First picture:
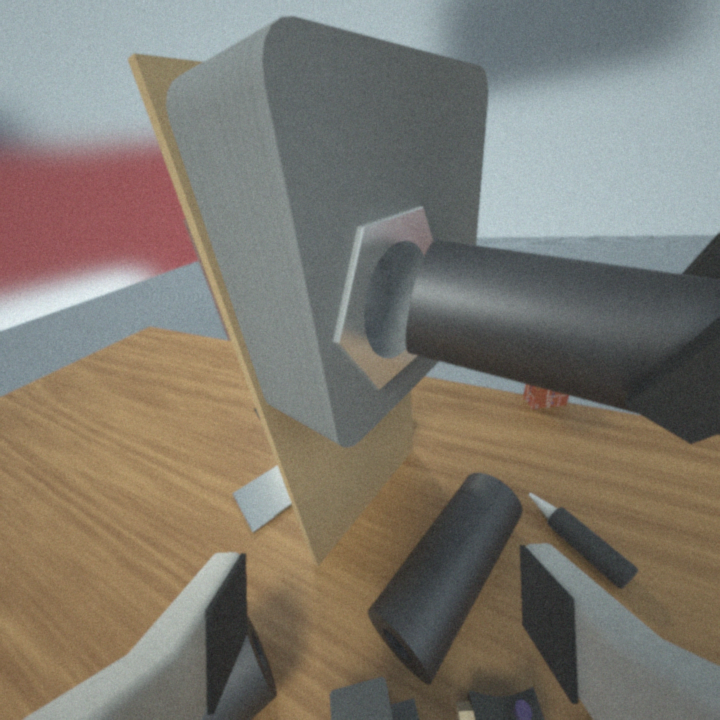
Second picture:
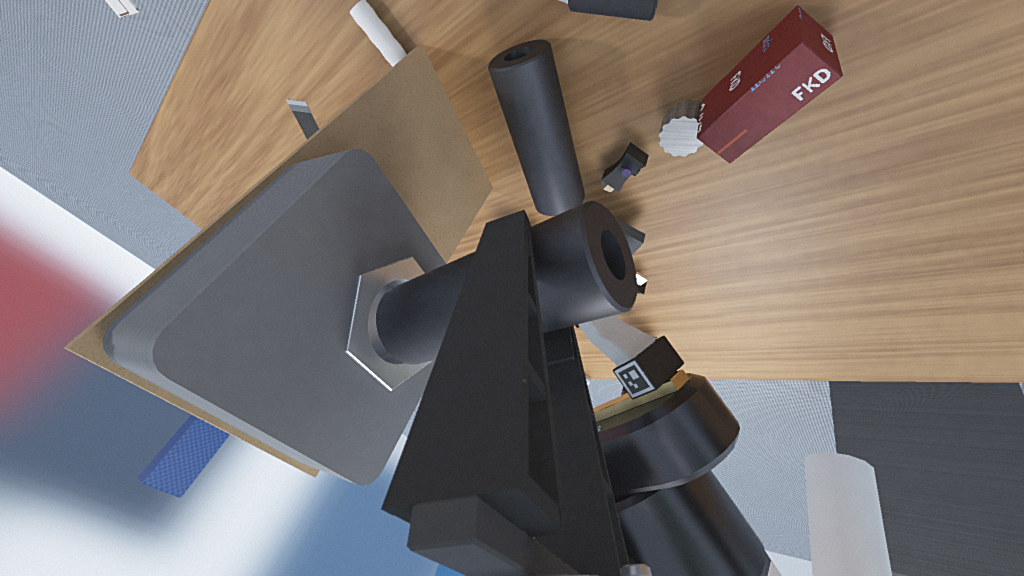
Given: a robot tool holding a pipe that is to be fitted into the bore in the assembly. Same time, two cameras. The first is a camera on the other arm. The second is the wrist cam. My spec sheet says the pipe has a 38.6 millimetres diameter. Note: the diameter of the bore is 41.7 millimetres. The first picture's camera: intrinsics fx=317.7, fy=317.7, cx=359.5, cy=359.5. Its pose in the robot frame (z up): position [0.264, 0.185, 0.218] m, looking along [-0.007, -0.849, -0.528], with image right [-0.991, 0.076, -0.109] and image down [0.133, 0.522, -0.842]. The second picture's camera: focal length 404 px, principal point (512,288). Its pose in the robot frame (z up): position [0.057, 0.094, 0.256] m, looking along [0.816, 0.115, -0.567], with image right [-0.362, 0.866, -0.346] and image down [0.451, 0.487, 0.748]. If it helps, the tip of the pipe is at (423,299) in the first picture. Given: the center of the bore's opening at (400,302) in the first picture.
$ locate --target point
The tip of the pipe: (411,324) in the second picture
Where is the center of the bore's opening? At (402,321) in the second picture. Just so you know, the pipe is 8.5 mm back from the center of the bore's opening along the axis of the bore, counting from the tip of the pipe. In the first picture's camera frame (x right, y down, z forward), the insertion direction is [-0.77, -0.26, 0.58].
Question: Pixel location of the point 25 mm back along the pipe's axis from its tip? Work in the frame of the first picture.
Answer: (500,314)

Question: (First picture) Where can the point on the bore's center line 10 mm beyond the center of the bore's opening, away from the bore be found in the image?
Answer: (425,307)

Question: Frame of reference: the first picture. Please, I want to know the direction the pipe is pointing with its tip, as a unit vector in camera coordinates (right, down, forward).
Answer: [-0.91, -0.26, 0.32]

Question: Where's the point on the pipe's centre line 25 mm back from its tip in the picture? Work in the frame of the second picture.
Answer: (447,311)

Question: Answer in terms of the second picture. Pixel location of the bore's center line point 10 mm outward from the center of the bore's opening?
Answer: (417,322)

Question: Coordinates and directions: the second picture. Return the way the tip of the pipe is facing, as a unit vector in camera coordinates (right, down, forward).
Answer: [-0.78, 0.27, 0.57]

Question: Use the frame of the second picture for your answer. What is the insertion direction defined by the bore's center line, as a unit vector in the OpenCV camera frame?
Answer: [-0.86, -0.01, 0.51]

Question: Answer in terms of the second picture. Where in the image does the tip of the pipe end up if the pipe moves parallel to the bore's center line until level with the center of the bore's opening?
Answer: (398,323)

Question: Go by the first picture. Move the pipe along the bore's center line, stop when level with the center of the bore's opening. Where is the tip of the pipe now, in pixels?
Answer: (402,295)

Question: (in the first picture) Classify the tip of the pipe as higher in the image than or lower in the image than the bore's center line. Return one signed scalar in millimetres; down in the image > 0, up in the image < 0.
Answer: -3

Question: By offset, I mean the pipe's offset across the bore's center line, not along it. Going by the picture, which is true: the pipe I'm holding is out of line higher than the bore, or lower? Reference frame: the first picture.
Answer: higher

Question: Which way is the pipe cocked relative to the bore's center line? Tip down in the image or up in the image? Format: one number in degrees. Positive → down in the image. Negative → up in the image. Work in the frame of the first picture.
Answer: -1

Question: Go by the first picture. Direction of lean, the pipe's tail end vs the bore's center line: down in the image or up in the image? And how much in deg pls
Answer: 1° down

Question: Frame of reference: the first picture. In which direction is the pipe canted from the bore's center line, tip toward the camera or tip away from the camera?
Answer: toward

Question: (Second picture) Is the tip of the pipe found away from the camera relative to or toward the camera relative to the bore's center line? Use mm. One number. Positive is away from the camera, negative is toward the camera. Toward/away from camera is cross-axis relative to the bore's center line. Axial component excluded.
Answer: -2

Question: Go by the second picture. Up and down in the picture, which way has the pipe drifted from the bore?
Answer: Down

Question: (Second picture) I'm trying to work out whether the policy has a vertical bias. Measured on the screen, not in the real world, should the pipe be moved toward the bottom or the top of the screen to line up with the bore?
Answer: Top
